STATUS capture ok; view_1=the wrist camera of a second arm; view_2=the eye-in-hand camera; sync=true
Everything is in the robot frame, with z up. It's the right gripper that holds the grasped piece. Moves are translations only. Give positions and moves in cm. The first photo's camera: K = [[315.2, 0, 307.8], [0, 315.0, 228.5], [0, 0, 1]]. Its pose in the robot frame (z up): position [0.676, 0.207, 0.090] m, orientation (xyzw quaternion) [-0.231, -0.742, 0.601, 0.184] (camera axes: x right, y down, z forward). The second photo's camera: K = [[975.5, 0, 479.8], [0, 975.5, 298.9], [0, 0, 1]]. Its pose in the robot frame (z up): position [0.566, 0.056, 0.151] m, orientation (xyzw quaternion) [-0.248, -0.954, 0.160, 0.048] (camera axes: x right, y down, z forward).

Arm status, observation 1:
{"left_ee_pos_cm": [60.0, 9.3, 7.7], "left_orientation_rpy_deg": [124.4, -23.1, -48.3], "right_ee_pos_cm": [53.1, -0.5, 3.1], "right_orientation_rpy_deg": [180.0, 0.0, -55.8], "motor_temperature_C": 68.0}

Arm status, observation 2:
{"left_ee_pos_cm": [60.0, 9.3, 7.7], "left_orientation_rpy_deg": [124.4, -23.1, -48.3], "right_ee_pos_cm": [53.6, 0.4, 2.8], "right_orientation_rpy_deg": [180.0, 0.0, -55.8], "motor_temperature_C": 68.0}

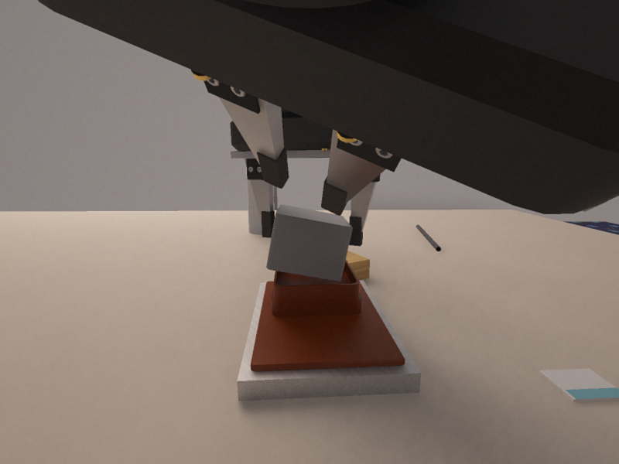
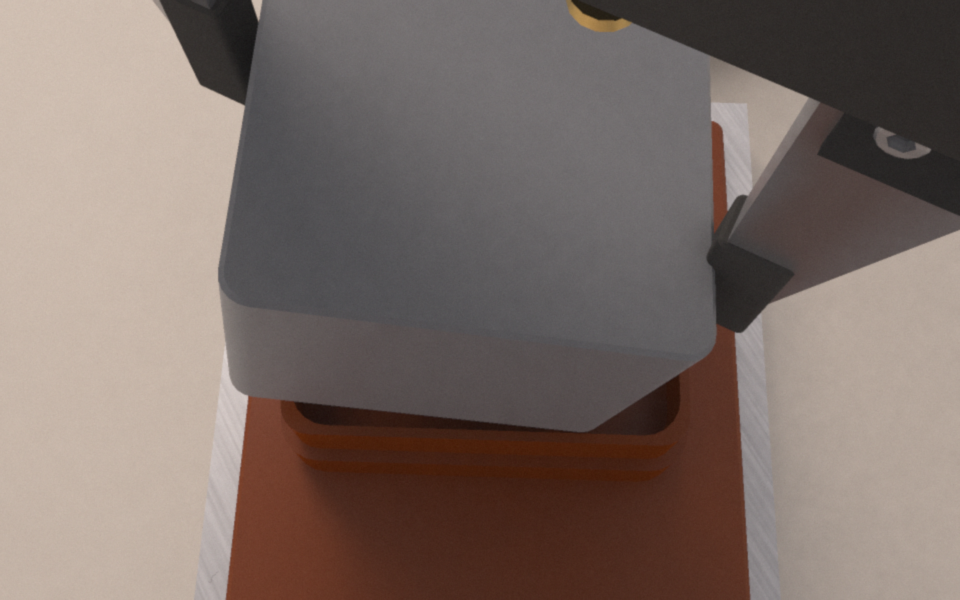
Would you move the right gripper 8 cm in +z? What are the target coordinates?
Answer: [53.6, 0.4, 10.8]

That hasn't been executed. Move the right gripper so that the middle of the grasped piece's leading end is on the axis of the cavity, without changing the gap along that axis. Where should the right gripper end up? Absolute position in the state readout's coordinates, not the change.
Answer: [52.7, 0.7, 2.8]
